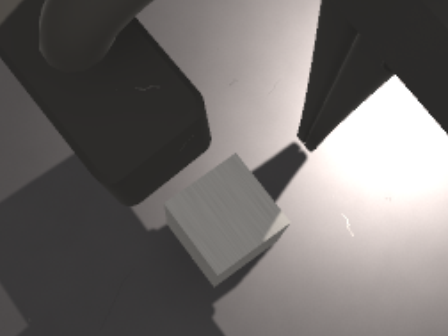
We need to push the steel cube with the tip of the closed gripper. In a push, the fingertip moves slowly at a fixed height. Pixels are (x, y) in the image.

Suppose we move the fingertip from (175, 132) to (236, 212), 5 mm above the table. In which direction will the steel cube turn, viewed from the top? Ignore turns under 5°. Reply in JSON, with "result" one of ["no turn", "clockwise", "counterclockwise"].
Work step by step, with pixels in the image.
In the image, it goes mostly down.
The center of mass is at (224, 223). Projected to the push's height, it's at (222, 229).
The push's line passes right of the center of mass.
Pushing down, right of the center of mass, turns it clockwise.
Answer: {"result": "clockwise"}
